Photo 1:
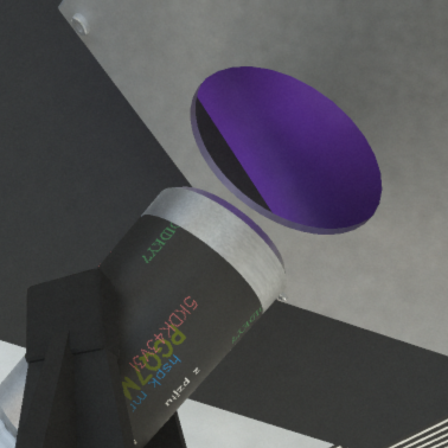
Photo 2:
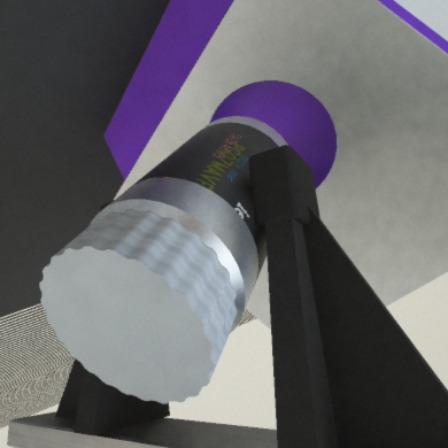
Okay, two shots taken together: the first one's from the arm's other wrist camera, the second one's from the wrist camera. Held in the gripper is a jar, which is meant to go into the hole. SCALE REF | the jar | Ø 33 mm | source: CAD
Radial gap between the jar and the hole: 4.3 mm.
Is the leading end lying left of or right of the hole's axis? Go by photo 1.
right
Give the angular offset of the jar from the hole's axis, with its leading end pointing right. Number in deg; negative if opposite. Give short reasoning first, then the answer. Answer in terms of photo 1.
Leading end at [224, 237]
30 mm back along its center line: [131, 343]
If it were straight, that would be at [131, 344]
The difference has a component of 0.2 px left
At about 4.55 px/mm, that's 0.2 / 4.55 = 0.0 mm
Its tail end leans asin(0.0 / 30) = 0° that way
Answer: 0
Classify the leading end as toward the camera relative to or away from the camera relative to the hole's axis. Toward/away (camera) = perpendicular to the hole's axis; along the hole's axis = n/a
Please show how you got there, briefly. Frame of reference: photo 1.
Photo 1: leading end at [224, 237], hole at [273, 162]
Photo 2: leading end at [239, 169], hole at [266, 147]
Let g be the gap along the axis, d the offset away from photo 1's camera, and s the offset to the right in photo 1
s ≈ 2.3 mm
In photo 1 it looks 15.5 mm out along the axis: 0.87 g + 0.49 d - 0.01 s = 15.5
In photo 2 it looks -3.0 mm across the axis (right is positive): -0.9 d + 0.44 s = -3.0
Solving: g = 15.3 mm, d = 4.5 mm
Answer: away
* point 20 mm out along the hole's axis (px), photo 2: [251, 169]
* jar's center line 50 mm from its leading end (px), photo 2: [172, 260]
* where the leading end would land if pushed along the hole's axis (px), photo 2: [252, 152]
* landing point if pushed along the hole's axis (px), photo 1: [273, 179]
